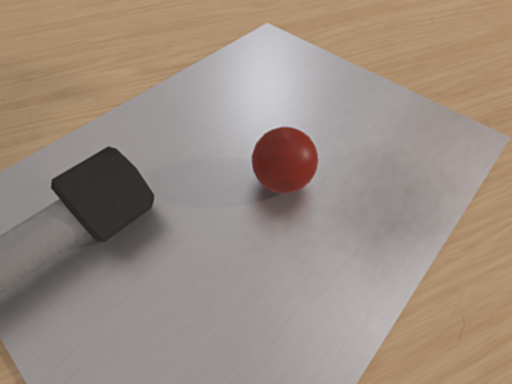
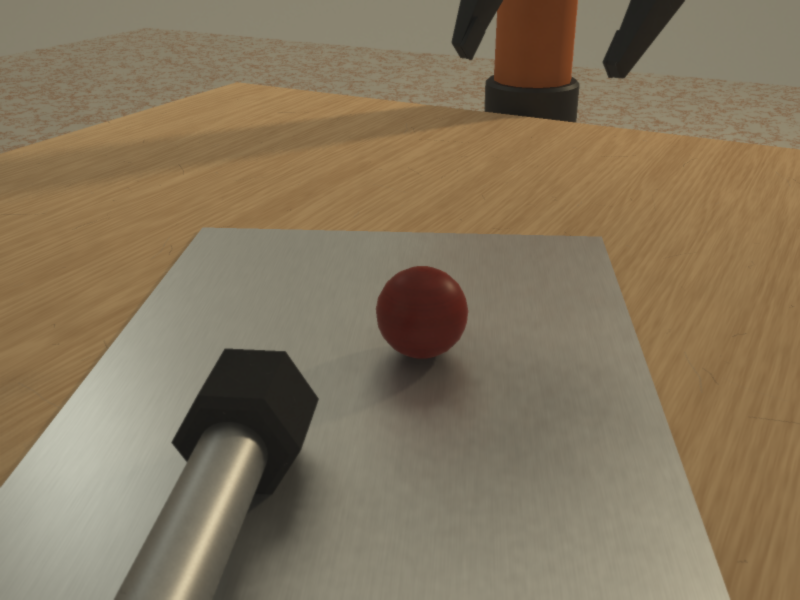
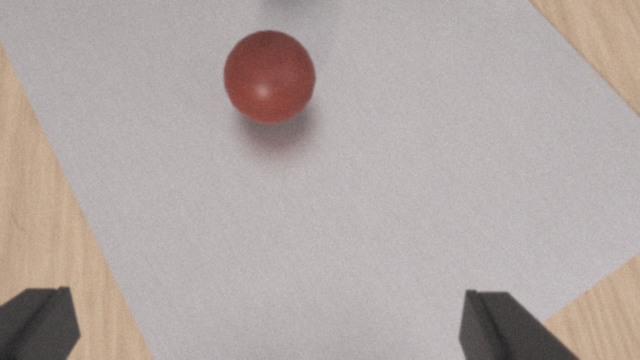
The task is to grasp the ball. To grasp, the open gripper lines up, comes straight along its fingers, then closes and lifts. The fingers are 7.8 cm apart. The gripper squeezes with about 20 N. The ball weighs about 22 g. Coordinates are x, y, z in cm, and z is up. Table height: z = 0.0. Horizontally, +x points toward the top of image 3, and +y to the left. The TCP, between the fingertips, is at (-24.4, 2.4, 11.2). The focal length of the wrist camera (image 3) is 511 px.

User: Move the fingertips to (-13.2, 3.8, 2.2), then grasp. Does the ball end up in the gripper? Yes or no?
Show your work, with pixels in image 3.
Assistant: Open fingertips: (175, 76) and (350, 77)
Their height above the table: 2.2 cm
Way in: clear.
The fingers overlap it by 1.9 cm from their tips.
Width at the pads: 4.0 cm
Once gripped, the pads press on it about 15° from head-on.
Weight: about 22 g
Center of mass: (269, 77)
The pads can hold that.
Answer: Yes

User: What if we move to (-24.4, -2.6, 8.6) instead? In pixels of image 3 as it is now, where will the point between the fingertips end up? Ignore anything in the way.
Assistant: (479, 324)

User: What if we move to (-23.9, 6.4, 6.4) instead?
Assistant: (145, 313)

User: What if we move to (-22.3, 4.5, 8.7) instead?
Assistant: (200, 239)

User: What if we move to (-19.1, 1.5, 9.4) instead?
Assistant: (313, 119)

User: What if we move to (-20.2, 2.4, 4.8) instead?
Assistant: (289, 209)

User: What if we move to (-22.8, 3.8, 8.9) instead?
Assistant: (222, 256)
